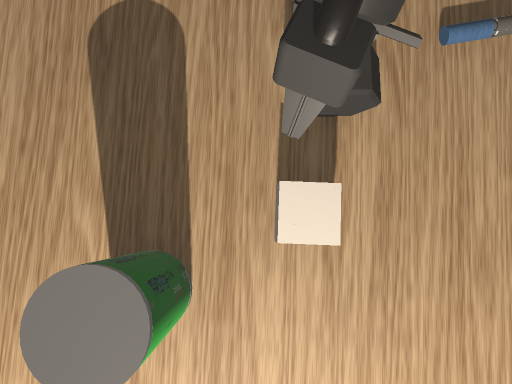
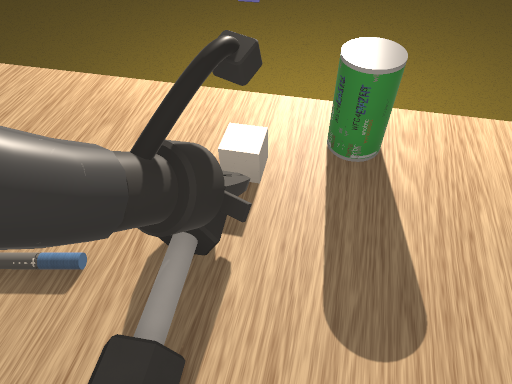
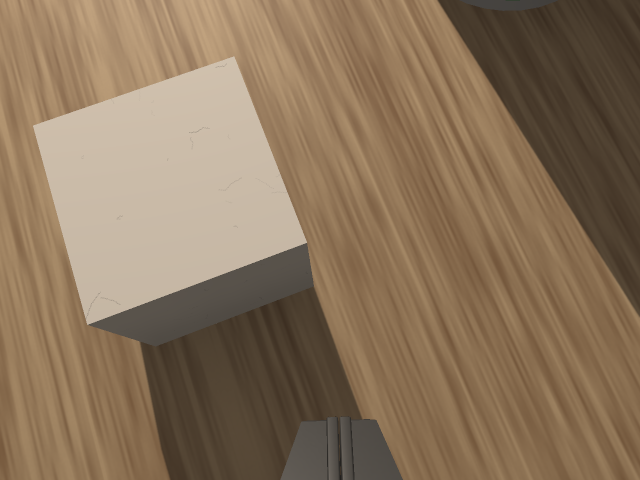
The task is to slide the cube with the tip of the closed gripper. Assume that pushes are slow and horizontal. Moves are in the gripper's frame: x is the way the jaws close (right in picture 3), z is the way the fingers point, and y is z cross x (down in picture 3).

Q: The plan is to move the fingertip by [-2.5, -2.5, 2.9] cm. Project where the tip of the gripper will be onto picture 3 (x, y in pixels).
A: [215, 249]

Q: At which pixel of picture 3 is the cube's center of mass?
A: [191, 215]

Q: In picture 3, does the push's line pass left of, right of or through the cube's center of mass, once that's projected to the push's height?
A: Through it

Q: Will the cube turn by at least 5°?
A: No.

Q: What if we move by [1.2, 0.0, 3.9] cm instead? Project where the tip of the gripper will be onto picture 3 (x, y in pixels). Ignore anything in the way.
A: [381, 305]
